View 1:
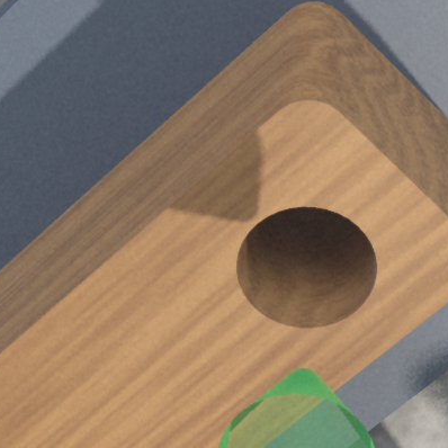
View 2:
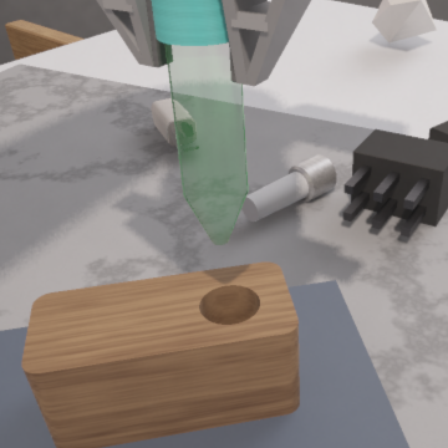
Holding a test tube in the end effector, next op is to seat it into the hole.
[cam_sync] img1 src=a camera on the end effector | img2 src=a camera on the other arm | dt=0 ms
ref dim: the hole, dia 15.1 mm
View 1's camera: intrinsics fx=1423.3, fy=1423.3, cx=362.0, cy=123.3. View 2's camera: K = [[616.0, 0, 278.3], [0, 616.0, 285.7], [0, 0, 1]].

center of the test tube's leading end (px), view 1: (303, 383)
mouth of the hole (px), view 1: (306, 268)
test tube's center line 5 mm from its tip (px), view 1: (300, 413)
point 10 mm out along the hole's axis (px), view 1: (304, 319)
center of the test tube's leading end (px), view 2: (220, 241)
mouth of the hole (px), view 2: (229, 304)
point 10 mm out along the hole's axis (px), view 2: (226, 272)
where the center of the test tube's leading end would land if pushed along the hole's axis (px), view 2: (227, 306)
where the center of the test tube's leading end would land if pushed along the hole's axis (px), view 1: (307, 277)

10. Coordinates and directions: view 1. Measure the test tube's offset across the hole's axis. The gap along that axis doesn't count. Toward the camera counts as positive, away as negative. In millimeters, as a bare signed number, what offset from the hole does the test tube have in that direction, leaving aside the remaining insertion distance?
-1.0

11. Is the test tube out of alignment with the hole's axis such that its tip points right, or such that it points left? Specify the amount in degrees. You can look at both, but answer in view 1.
1 degree right

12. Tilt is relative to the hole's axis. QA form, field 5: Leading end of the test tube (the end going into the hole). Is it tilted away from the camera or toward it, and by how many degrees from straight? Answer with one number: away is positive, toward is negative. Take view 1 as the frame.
3°

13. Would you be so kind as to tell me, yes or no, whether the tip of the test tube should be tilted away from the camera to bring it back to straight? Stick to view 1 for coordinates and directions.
No
